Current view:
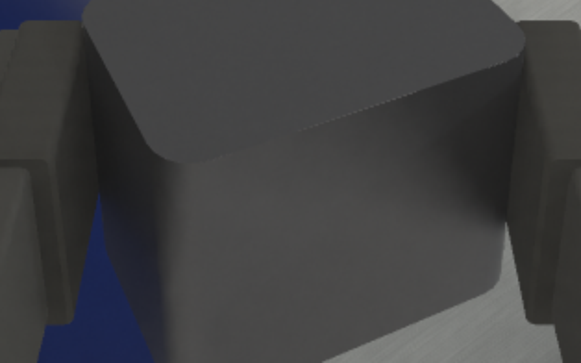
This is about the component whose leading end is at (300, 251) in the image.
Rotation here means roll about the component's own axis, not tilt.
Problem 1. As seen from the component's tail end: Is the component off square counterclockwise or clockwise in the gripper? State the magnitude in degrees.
26° counterclockwise
